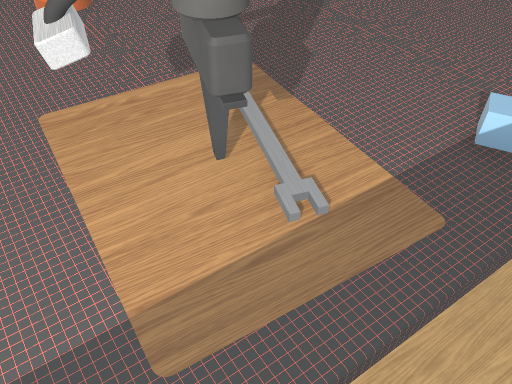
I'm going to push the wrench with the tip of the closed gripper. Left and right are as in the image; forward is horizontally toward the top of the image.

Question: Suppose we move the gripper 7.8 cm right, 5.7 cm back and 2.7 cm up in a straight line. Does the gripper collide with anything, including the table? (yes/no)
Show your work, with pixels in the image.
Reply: Path of the gripper's tip: [219, 156] to [304, 175]
Height above the table: 0.4 cm to 3.1 cm
Nothing is in the way.
Answer: no
